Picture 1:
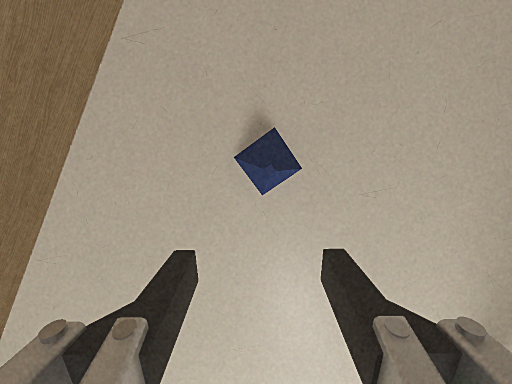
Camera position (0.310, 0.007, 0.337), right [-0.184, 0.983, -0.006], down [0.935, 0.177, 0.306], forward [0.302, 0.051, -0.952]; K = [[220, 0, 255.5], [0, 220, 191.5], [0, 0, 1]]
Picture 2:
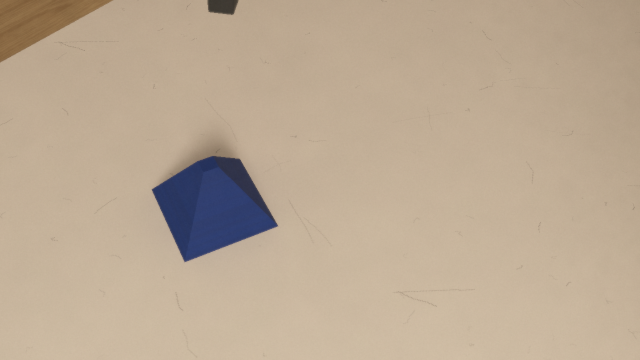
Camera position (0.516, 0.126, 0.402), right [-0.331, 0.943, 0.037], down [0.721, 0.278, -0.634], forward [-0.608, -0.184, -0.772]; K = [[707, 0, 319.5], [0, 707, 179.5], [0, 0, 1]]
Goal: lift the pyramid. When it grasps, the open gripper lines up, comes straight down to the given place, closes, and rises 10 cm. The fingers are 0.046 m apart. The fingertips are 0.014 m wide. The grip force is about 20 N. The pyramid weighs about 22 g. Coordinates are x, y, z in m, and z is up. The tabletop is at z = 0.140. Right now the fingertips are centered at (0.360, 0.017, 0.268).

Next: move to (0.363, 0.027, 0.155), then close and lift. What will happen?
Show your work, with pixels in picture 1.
Open fingertips: (242, 189) and (295, 188)
Their height above the table: 0.015 m
Way in: clear.
The fingers overlap it by 0.005 m from their tips.
They meet a corner or a slope.
That's too steep for friction to hold.
Answer: It slips out of the fingers as they lift.
